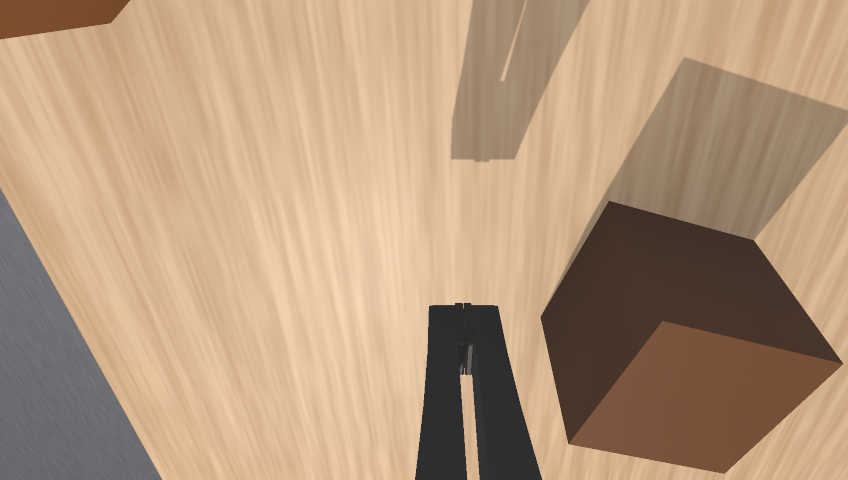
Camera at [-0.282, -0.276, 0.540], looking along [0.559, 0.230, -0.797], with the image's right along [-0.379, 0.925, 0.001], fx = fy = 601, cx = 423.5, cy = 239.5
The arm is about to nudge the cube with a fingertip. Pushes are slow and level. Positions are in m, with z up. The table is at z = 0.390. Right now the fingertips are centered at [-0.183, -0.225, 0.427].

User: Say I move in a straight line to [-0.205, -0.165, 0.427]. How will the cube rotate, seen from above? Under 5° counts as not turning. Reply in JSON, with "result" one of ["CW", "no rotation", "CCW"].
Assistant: {"result": "CW"}

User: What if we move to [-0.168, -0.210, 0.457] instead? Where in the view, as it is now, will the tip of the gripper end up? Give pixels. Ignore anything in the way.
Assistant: [497, 464]

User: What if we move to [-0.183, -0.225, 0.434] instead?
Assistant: [463, 336]

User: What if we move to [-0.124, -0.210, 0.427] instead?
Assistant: [428, 451]

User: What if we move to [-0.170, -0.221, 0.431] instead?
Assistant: [456, 364]

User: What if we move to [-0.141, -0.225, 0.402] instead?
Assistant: [405, 348]

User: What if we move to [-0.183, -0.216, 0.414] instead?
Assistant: [486, 292]
